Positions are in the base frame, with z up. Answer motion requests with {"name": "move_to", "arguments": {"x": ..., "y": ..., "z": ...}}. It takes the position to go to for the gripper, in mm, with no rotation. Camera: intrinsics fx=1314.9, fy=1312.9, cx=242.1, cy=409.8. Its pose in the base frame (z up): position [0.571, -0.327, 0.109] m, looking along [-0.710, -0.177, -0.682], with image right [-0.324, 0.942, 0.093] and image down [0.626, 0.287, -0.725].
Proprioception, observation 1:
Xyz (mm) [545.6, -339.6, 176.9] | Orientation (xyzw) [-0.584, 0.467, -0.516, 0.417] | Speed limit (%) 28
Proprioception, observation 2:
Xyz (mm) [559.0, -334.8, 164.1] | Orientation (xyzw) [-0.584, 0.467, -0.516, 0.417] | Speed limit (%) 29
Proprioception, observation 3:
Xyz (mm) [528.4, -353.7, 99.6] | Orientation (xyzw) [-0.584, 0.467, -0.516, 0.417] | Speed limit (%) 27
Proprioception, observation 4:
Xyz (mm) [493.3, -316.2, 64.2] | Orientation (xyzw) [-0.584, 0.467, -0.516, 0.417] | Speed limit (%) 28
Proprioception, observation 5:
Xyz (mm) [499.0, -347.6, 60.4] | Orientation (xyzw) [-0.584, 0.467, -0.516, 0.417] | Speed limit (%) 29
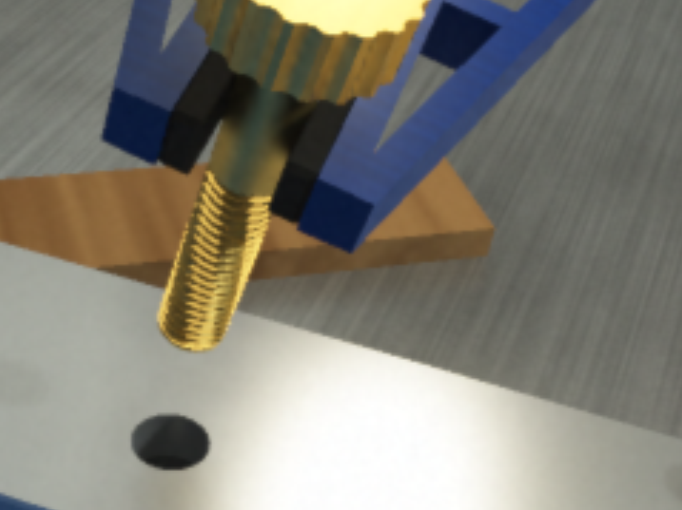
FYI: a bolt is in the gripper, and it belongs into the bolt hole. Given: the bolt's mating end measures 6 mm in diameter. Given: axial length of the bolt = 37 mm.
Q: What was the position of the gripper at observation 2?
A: [559.0, -334.8, 164.1]

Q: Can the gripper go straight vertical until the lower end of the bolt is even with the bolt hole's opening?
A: {"name": "move_to", "arguments": {"x": 499.0, "y": -347.6, "z": 50.8}}

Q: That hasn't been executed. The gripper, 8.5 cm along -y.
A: {"name": "move_to", "arguments": {"x": 499.0, "y": -432.6, "z": 60.4}}

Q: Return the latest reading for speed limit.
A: 29%
